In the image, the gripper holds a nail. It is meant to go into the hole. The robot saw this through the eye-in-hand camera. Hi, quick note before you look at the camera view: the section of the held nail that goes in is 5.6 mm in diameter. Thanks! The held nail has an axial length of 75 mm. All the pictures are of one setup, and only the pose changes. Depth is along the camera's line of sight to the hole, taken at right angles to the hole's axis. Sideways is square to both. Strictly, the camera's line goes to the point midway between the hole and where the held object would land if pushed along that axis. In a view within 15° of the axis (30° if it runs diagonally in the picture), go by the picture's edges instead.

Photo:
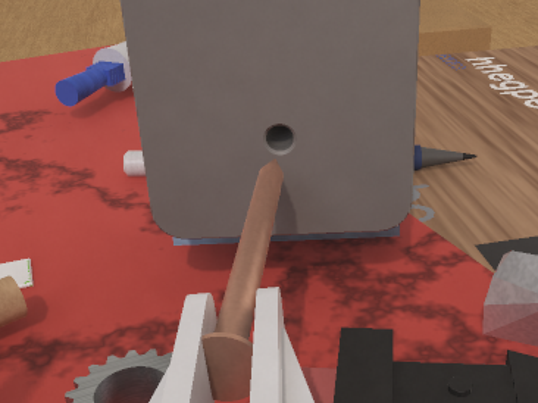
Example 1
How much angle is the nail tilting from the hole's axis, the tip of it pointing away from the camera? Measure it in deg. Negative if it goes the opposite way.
0

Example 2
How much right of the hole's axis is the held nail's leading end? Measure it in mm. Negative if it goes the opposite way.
-1.1

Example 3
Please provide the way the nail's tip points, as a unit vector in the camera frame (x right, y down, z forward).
[0.03, -0.48, 0.88]

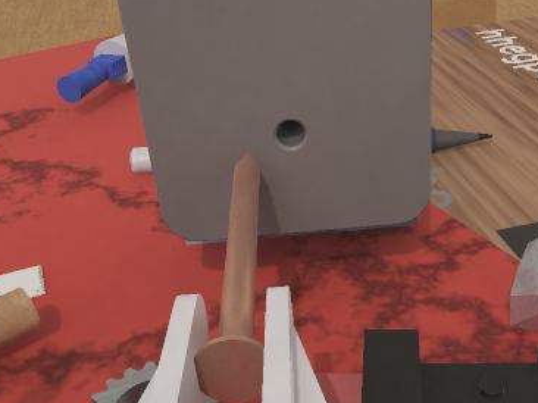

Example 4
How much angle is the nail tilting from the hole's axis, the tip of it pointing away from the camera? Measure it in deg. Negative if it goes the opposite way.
0

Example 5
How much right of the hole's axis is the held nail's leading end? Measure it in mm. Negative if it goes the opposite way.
-10.0

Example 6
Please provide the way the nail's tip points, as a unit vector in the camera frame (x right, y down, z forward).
[-0.07, -0.50, 0.86]

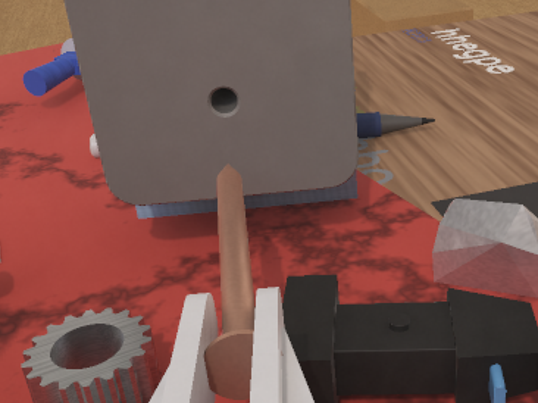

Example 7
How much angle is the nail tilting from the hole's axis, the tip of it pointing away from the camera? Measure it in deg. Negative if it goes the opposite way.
+2

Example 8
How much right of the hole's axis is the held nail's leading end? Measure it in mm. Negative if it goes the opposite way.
+2.6

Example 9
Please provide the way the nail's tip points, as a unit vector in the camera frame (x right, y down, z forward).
[-0.15, -0.46, 0.88]

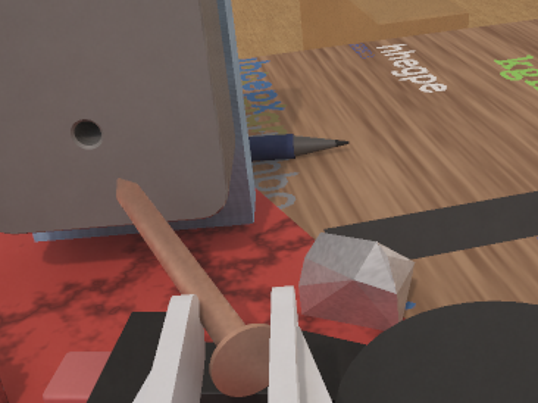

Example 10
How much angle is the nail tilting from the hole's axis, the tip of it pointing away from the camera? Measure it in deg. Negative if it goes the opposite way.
+15

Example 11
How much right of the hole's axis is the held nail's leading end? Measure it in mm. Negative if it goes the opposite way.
+11.2

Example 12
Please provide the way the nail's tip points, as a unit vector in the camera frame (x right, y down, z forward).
[-0.48, -0.40, 0.78]

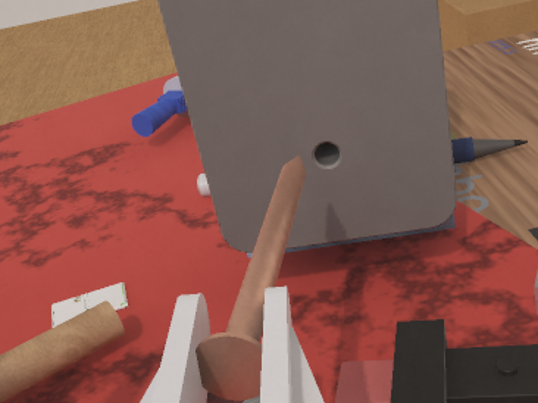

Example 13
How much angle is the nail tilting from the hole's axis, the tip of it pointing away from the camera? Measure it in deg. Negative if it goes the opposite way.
0

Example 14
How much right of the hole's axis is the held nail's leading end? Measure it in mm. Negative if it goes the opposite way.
-7.1

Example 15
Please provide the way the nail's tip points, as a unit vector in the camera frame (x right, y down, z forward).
[0.09, -0.49, 0.87]

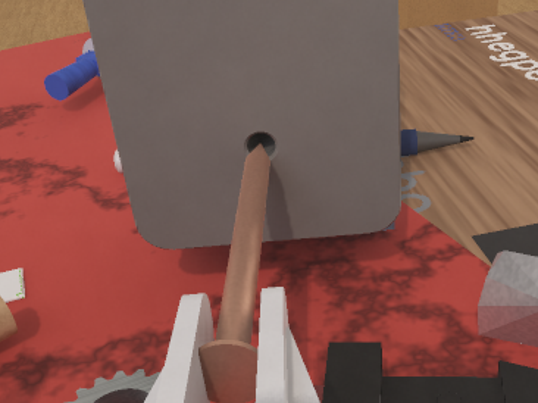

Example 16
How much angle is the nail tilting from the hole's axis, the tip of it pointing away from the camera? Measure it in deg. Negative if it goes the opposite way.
-1

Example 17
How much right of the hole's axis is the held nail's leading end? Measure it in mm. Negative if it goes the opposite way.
-0.3

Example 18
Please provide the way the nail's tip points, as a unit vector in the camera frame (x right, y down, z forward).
[-0.02, -0.54, 0.84]

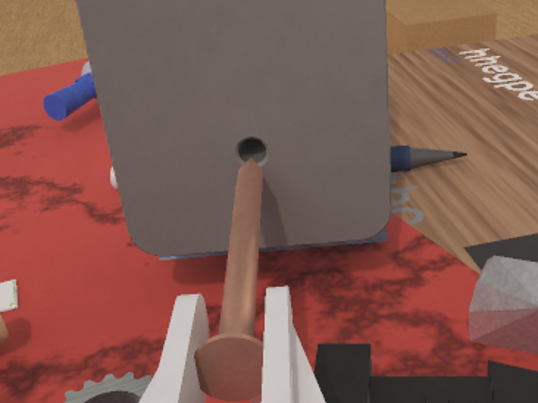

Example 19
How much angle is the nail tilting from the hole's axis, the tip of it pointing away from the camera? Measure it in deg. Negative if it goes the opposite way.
0

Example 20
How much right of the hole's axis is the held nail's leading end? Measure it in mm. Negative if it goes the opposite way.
0.0

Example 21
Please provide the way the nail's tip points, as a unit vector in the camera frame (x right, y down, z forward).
[-0.06, -0.48, 0.87]

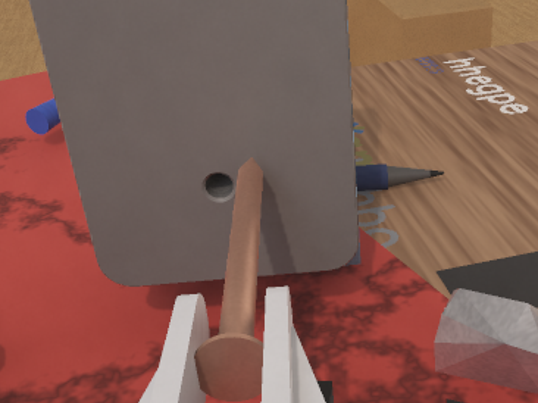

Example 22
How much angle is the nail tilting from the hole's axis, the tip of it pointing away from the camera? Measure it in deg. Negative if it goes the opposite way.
+1

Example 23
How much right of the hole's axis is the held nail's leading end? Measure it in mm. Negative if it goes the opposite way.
+6.8

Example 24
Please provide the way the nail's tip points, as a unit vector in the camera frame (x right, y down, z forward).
[-0.06, -0.48, 0.87]
